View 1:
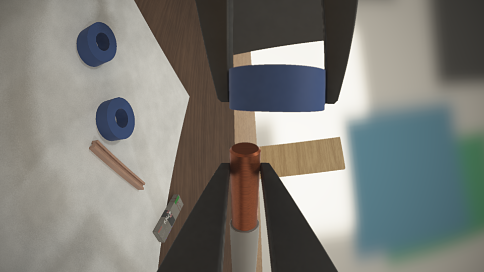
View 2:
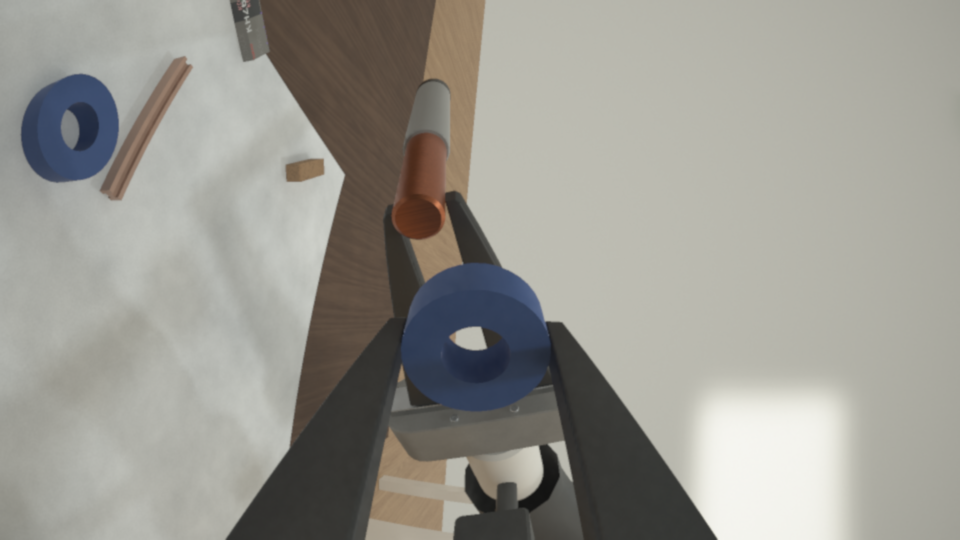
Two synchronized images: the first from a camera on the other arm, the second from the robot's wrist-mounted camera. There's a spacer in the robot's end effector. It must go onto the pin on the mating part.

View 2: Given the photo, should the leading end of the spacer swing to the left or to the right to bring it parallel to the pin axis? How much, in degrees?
3 deg left
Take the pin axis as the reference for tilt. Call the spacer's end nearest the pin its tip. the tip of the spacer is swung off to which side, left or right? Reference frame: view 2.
right
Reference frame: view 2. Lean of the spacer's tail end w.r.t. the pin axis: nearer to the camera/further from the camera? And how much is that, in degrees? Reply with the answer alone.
12 deg nearer
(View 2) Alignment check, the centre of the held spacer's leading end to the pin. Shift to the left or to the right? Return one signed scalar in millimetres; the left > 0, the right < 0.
20.5
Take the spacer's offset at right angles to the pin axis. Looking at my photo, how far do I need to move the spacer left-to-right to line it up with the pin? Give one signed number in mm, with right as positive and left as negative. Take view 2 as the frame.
-20.5 mm
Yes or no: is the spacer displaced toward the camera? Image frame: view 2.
No
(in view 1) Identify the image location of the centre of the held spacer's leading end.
(277, 108)
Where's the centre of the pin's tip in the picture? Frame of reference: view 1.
(245, 148)
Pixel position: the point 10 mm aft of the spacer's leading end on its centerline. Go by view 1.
(277, 87)
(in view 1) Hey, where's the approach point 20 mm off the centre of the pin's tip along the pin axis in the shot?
(245, 118)
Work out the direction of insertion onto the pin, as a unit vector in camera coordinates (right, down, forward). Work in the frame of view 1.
[0.00, 0.92, 0.40]
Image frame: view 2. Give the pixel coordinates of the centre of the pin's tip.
(418, 219)
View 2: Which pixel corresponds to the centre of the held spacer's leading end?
(475, 324)
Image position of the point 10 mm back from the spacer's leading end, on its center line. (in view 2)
(475, 340)
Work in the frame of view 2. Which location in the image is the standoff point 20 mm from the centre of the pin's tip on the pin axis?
(414, 250)
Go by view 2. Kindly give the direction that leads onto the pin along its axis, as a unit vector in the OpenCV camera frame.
[-0.06, -0.61, 0.79]
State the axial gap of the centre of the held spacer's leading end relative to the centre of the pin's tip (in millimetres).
33.7
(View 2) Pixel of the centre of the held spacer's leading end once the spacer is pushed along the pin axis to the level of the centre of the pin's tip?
(471, 264)
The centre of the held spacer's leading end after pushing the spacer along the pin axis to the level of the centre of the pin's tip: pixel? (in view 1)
(273, 168)
